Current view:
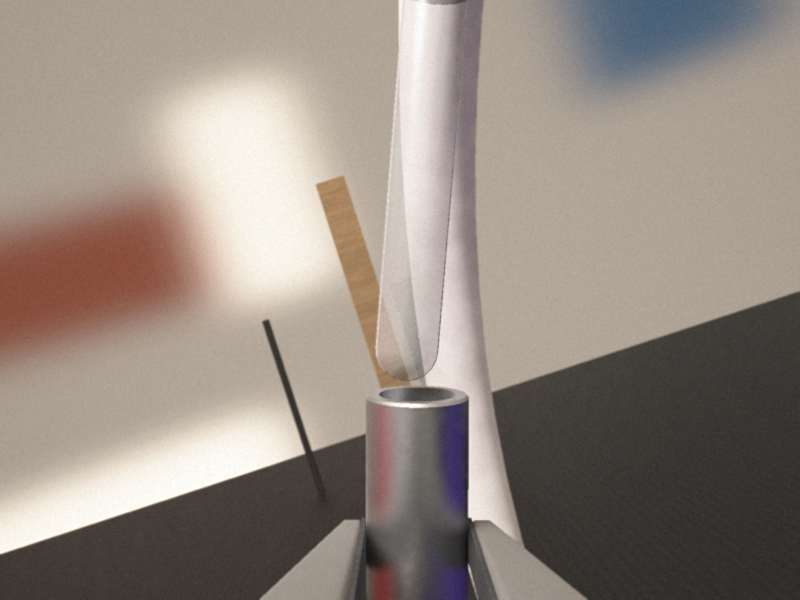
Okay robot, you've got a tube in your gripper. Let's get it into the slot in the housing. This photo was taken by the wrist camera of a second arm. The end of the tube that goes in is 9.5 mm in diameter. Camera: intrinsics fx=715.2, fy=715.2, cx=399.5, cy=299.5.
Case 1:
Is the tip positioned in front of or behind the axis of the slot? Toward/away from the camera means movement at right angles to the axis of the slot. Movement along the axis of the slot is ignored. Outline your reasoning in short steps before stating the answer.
Tip at x=404, y=380, slot at x=417, y=394
Gap along the axis ≈ 1.6 mm
Pushed straight in, it lands at x=404, y=390
Its miss has a component of 3.8 px away from the viewer
Scale that way ≈ 1.23 px/mm
Offset = 3.8 / 1.23 = 3.1 mm
Answer: behind
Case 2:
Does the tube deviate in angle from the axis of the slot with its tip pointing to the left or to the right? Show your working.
Tip at x=404, y=380
50 mm back along its center line: x=431, y=45
If it were straight, that would be at x=404, y=43
The difference has a component of 27.0 px to the right
At about 6.78 px/mm, that's 27.0 / 6.78 = 4.0 mm
Its rear end leans asin(4.0 / 50) = 5° that way, so its tip points to the left
Answer: left
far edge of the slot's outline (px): x=417, y=387
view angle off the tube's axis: 81°
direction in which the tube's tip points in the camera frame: [-0.08, 1.00, 0.05]
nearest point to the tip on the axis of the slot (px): x=417, y=383
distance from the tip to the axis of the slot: 3.7 mm
